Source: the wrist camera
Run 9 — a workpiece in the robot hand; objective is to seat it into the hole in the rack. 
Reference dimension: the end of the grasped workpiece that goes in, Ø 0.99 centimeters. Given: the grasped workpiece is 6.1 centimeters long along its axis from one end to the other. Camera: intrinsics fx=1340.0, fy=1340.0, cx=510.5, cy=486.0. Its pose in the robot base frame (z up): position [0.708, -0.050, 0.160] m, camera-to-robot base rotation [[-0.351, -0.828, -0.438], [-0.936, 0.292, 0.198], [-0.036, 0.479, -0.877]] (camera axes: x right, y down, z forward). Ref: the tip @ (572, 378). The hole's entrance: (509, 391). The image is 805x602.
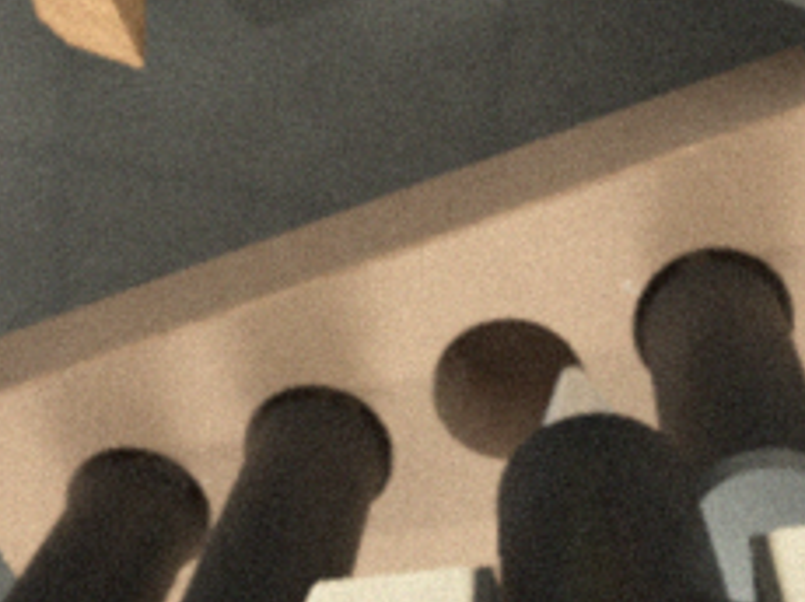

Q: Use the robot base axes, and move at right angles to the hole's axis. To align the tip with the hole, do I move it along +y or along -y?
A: +y

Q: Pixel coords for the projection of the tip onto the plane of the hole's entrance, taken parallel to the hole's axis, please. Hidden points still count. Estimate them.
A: (571, 277)

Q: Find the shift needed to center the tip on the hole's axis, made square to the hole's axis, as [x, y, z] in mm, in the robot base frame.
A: [-9.3, 10.0, 0.0]

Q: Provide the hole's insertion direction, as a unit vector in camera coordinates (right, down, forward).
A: [0.04, -0.48, 0.88]

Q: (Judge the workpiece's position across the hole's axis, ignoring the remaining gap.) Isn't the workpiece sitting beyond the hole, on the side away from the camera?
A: No

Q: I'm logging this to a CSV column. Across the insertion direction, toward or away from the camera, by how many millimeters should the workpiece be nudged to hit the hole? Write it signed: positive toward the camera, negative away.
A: -12.4

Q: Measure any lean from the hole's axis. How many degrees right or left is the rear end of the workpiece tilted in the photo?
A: 4° right.

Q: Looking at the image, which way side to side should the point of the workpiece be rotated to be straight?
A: Right

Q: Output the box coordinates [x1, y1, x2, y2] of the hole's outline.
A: [431, 317, 588, 460]

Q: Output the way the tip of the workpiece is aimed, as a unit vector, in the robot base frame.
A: [0.02, 0.07, -1.00]

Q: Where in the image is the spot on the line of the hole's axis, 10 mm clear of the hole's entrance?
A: (505, 434)

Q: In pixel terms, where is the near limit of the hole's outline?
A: (512, 317)

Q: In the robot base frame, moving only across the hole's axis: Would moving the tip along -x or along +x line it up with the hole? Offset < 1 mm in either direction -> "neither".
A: -x

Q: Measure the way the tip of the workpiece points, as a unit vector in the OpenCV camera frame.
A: [-0.03, -0.47, 0.88]

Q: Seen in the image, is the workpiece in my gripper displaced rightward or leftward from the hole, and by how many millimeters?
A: Rightward, 5.7 mm

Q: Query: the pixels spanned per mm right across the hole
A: 9.8

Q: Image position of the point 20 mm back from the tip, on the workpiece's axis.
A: (593, 495)
